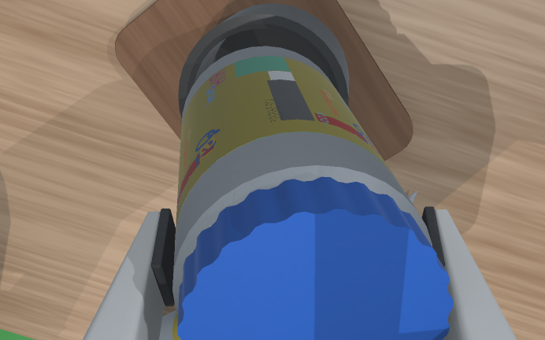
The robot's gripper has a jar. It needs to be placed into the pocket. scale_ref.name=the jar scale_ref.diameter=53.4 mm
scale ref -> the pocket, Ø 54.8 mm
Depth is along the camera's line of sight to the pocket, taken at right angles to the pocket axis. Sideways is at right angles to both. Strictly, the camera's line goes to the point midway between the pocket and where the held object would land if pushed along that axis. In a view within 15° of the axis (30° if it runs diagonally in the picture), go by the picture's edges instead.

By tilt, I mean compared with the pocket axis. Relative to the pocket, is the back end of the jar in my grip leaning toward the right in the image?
Yes

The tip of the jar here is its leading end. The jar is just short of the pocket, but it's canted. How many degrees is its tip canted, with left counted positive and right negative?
+14°

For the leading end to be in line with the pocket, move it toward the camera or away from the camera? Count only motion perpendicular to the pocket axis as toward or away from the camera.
away

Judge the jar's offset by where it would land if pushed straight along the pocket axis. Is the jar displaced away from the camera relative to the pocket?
No

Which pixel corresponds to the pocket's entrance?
(262, 104)

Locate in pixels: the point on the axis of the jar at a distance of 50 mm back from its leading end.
(281, 193)

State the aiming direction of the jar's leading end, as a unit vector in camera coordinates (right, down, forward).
[-0.13, -0.50, 0.85]

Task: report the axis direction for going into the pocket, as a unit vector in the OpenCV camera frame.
[0.11, -0.44, 0.89]

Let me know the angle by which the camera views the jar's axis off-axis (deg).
21 degrees

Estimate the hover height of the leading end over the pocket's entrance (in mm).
29.6 mm

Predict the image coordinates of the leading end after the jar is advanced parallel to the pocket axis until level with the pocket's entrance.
(273, 103)
